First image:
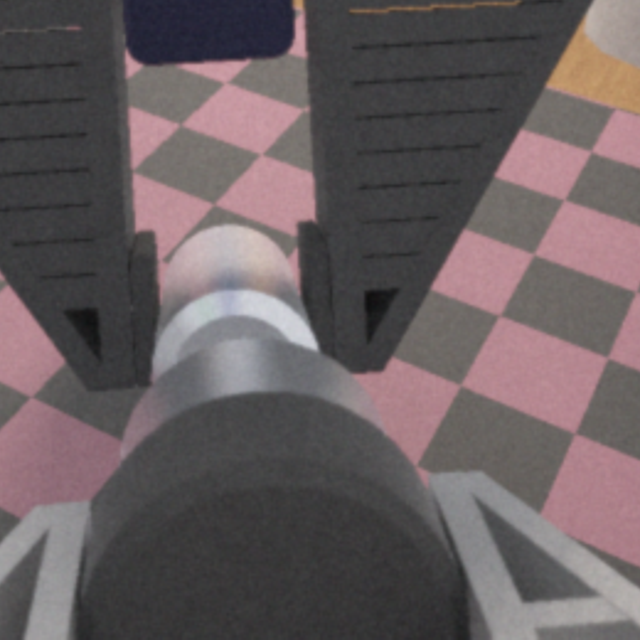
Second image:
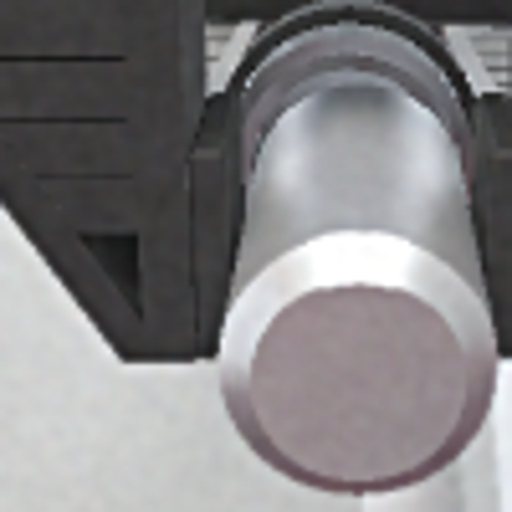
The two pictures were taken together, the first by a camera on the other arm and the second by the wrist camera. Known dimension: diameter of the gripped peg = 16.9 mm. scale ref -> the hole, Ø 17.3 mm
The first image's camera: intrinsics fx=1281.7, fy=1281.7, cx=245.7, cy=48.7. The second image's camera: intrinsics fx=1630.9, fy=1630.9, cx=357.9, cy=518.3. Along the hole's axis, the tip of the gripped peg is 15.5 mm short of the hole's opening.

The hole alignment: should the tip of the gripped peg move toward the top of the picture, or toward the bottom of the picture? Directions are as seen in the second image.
down
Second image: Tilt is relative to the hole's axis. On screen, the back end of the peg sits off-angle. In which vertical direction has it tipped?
Down
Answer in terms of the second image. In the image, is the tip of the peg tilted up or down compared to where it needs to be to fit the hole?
up
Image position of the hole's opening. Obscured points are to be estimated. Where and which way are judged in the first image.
(255, 467)
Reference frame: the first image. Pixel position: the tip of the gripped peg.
(237, 380)
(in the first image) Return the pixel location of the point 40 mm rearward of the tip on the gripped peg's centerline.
(229, 290)
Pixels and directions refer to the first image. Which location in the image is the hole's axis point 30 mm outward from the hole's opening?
(241, 340)
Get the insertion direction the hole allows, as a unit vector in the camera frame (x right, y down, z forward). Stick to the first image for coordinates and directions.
[0.04, 0.14, -0.99]
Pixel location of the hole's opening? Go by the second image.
(348, 169)
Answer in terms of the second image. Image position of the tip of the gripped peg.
(358, 182)
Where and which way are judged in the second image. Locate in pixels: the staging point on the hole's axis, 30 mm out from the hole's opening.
(346, 237)
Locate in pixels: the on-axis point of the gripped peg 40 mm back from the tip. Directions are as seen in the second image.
(358, 372)
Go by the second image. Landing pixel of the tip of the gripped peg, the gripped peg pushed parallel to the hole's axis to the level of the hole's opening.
(357, 152)
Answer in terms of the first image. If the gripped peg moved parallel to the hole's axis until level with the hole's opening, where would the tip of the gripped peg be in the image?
(243, 451)
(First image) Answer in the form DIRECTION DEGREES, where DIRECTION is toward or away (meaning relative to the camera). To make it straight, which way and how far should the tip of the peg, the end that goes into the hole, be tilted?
away 6
